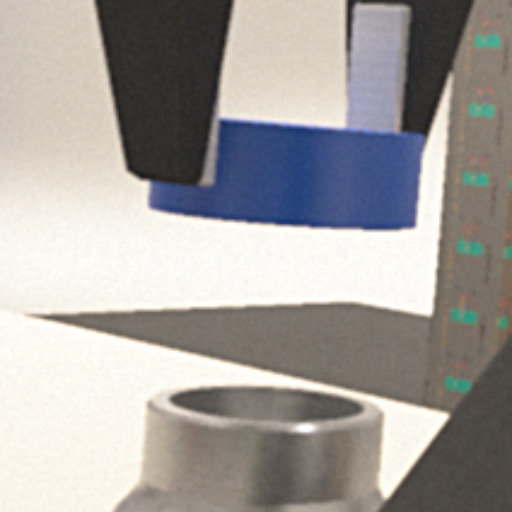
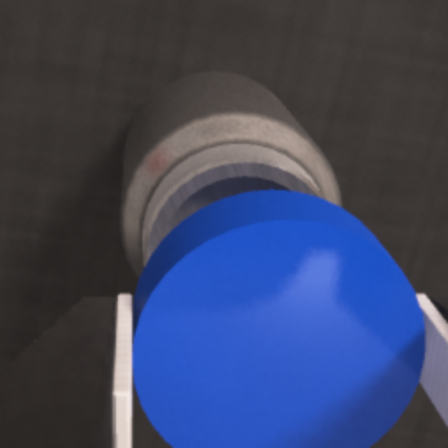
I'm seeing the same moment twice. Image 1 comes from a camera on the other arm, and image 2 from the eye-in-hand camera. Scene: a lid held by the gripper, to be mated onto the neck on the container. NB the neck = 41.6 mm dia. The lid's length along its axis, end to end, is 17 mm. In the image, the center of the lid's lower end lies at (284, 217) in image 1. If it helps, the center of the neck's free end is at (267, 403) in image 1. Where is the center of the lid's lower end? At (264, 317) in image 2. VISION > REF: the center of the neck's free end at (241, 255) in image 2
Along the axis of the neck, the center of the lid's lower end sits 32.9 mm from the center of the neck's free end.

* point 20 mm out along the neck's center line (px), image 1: (277, 290)
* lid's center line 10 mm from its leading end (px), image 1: (289, 161)
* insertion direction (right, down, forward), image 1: [-0.09, 1.00, 0.03]
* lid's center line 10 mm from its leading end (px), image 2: (272, 341)
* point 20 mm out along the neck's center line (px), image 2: (252, 290)
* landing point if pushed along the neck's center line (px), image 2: (243, 254)
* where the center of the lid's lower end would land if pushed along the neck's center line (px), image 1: (269, 402)
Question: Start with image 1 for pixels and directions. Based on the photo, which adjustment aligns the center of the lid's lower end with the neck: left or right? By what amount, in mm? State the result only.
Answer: 0 mm
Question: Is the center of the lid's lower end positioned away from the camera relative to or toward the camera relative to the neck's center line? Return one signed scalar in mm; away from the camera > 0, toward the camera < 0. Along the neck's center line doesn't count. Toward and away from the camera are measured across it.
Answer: 0
